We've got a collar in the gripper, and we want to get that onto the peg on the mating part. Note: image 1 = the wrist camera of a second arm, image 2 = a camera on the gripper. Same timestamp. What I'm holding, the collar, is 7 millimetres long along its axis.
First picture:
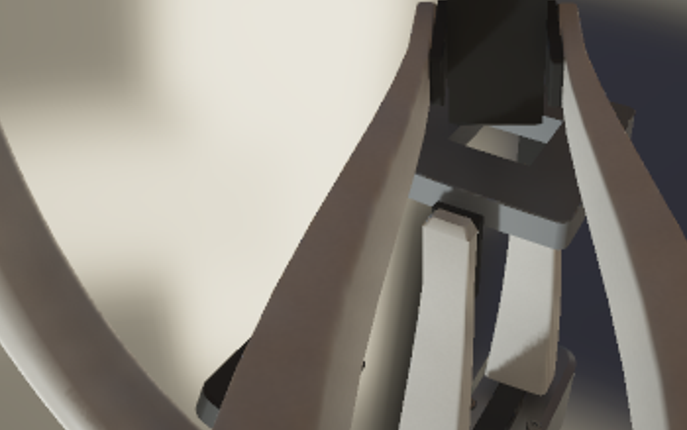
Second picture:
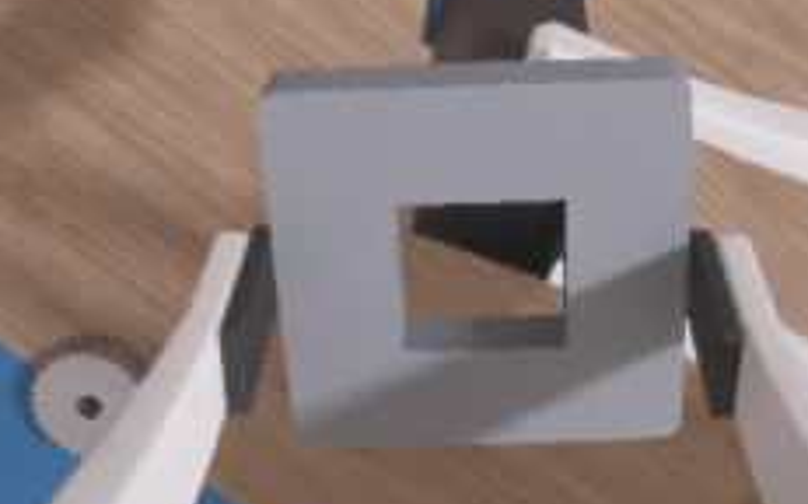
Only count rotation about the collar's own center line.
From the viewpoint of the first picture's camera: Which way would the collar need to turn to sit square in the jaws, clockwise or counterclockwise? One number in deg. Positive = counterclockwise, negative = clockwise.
2

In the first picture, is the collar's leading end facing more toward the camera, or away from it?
Toward
